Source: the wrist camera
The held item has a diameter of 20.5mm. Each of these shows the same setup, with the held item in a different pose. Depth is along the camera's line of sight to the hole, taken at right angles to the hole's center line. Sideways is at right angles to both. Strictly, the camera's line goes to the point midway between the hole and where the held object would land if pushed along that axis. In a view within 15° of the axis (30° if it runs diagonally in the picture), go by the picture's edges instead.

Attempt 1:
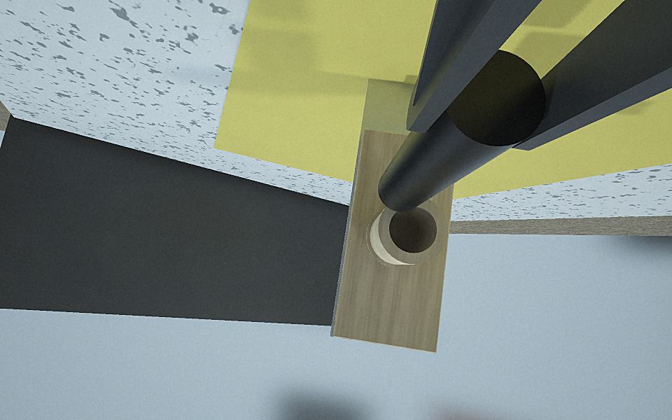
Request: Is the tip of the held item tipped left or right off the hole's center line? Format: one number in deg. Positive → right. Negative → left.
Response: -2
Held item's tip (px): [400, 189]
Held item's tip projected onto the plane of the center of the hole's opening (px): [398, 191]

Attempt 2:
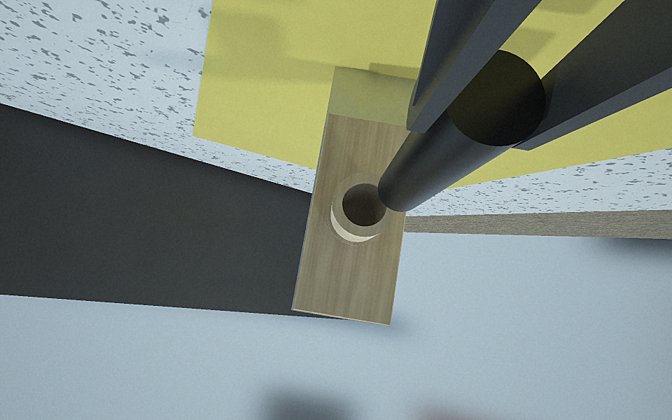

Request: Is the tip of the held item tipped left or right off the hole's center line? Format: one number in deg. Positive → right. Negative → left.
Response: 0
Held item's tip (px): [400, 189]
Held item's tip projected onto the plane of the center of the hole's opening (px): [394, 195]

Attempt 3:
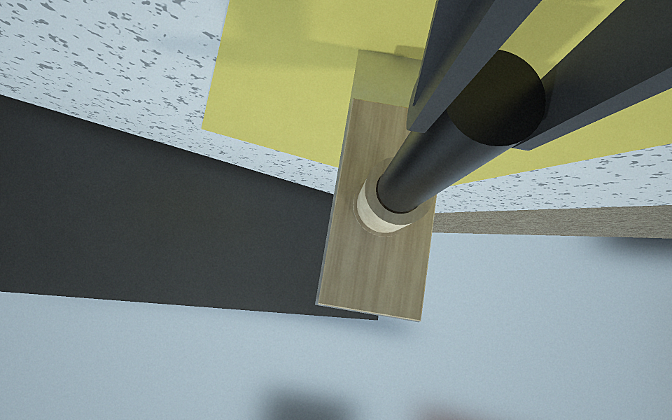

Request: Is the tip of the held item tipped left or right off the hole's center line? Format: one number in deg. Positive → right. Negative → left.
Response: 0
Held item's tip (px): [400, 189]
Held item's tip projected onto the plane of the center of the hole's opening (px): [399, 190]

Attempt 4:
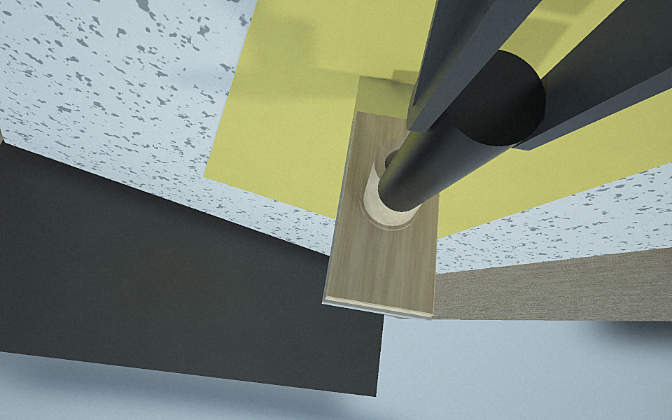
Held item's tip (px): [400, 189]
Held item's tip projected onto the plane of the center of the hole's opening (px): [398, 194]

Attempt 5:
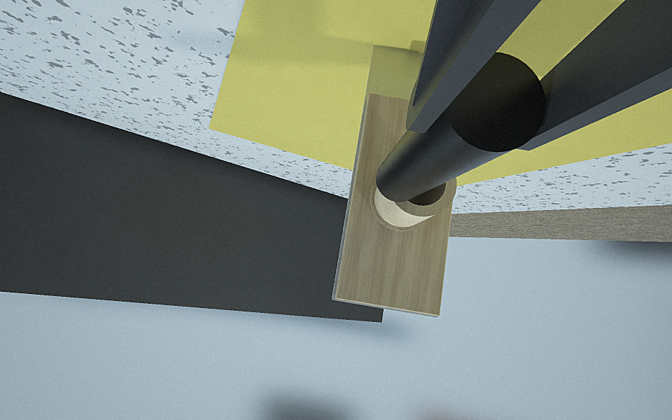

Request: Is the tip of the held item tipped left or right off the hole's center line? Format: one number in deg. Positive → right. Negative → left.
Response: 0
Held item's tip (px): [398, 179]
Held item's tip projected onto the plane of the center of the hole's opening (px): [398, 179]

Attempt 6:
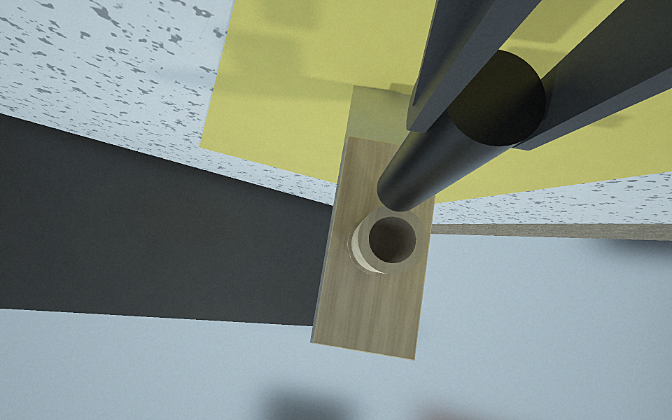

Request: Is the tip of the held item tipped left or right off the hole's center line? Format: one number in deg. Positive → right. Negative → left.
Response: 0
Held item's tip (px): [399, 188]
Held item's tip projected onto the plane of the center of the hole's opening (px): [396, 192]

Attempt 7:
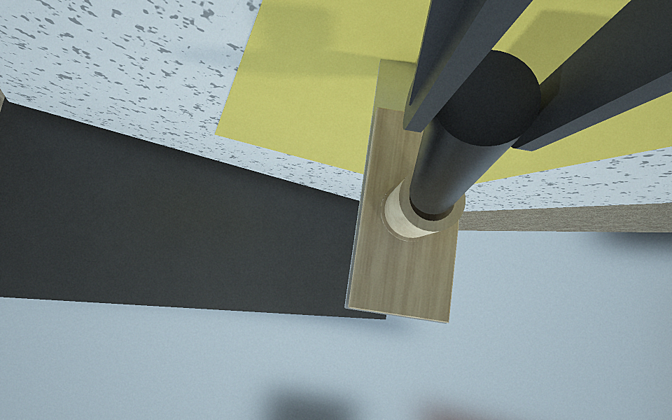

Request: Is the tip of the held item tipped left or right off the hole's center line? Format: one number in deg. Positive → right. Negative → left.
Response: +10
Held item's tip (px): [433, 191]
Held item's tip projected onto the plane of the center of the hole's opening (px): [426, 195]

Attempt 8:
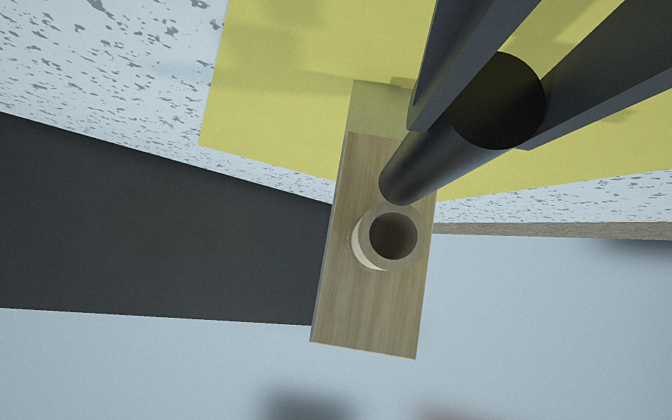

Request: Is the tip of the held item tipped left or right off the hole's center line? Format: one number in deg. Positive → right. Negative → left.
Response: 0
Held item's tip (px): [401, 182]
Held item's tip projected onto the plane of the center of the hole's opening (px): [400, 184]
